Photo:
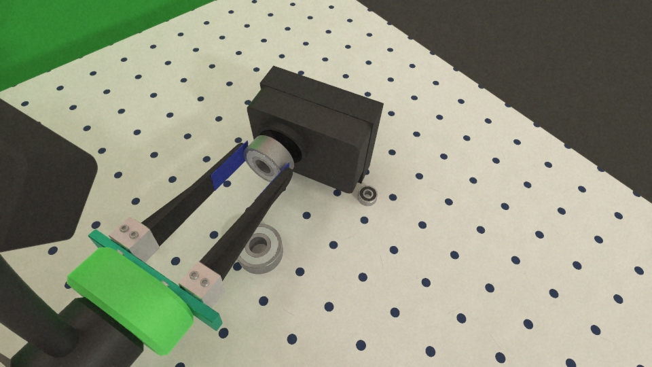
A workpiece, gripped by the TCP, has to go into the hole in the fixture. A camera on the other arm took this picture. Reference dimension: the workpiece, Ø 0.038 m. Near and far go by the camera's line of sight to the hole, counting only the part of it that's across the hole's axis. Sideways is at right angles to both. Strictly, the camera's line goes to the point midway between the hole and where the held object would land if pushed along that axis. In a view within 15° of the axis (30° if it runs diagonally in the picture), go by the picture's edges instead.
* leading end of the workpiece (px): (274, 153)
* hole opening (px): (280, 147)
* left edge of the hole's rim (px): (260, 133)
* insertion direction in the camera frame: [0.41, -0.77, 0.48]
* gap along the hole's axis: 6.5 mm
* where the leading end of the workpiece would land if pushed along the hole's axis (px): (278, 147)
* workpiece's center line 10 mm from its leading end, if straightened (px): (268, 163)
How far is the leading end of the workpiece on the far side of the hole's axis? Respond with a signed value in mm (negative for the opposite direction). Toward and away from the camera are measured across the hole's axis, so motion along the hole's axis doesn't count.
3.0
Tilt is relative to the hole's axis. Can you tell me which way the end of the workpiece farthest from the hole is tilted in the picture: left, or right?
Left
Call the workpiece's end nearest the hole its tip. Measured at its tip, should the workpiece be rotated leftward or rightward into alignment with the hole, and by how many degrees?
Leftward, 7°
